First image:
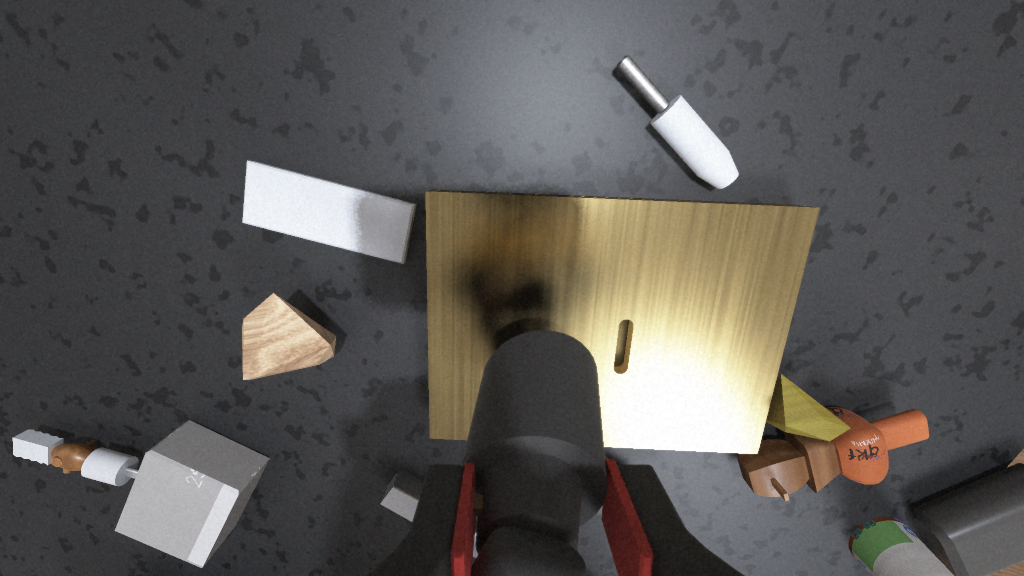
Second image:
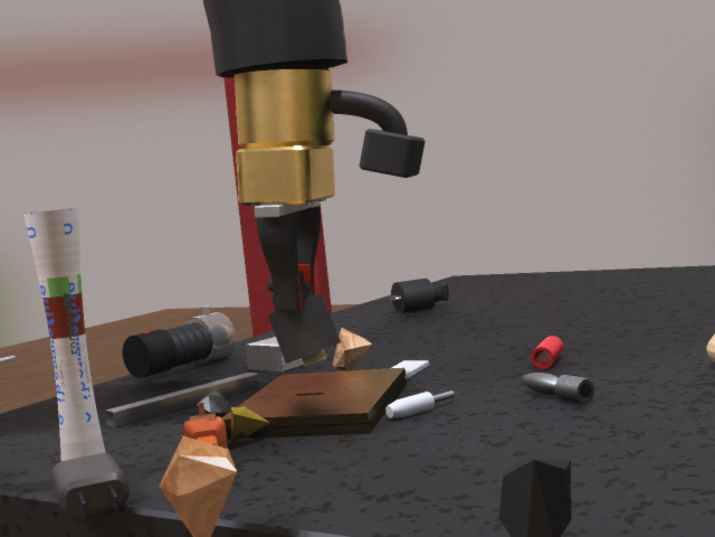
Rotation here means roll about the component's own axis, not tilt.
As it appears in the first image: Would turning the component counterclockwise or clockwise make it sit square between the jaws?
Counterclockwise
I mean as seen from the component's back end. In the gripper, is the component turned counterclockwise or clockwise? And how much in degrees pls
Clockwise, 17.0°
